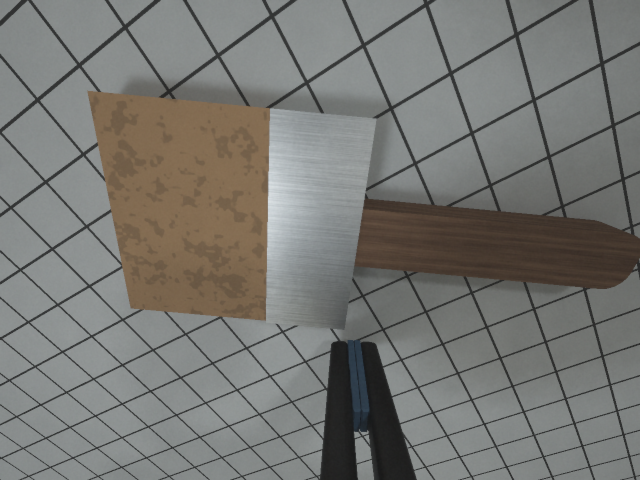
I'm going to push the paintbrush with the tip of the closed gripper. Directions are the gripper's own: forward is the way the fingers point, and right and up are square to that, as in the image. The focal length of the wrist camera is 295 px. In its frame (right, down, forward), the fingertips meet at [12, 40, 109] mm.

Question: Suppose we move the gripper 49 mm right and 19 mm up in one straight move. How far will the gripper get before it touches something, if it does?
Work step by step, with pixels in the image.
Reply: Path of the gripper's tip: [353, 349] to [501, 308]
Height above the table: 6 mm to 6 mm
Nothing is in the way.
Answer: All the way
